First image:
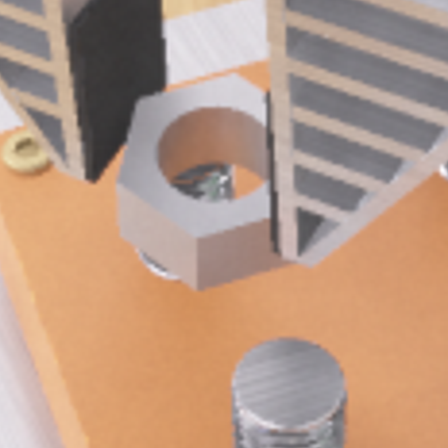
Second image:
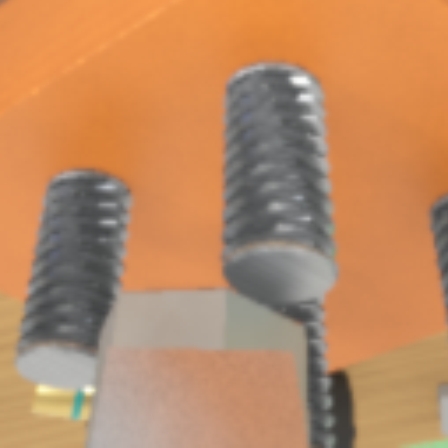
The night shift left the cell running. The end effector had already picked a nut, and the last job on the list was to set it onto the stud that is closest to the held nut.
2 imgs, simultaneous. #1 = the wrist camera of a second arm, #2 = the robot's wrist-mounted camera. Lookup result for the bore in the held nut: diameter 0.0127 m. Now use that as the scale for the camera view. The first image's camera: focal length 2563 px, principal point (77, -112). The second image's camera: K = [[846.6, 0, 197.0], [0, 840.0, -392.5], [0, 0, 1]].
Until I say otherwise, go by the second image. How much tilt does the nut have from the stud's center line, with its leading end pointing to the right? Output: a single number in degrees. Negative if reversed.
+2
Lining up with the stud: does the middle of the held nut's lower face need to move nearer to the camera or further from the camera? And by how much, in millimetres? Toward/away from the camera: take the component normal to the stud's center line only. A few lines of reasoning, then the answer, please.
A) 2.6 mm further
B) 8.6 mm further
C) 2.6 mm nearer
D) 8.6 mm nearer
The second image: leading end at (200, 326), stud at (279, 278)
The first image: leading end at (216, 209), stud at (179, 139)
Let g be the gap along the axis, d the offset away from the second image's camera, and s the offset to the right in the second image
s ≈ -8.0 mm
In the second image it looks 4.1 mm out along the axis: 0.93 g + 0.37 d + 0.01 s = 4.1
In the first image it looks 3.6 mm across the axis (right is positive): 0.87 d + 0.49 s = 3.6
Solving: g = 1.1 mm, d = 8.6 mm
So: D
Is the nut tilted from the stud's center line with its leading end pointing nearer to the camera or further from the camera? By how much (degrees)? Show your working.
If it were straight, the nut would be seen about 70° from end-on
It's seen about 73° from end-on
Its back end leans 73 - 70 = 3° further from the camera, so its leading end points nearer to the camera
So: Nearer, 3°
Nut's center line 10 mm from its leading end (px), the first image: (216, 154)
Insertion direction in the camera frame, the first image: [0.06, 0.71, 0.70]
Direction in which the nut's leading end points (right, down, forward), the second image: [0.08, -0.53, 0.85]
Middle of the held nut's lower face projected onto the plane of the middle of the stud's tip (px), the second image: (201, 313)
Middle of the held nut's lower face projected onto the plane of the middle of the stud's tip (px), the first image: (217, 216)
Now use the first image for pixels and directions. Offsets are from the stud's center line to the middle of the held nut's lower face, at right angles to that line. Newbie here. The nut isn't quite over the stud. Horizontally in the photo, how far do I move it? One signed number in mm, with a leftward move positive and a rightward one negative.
+3.7 mm
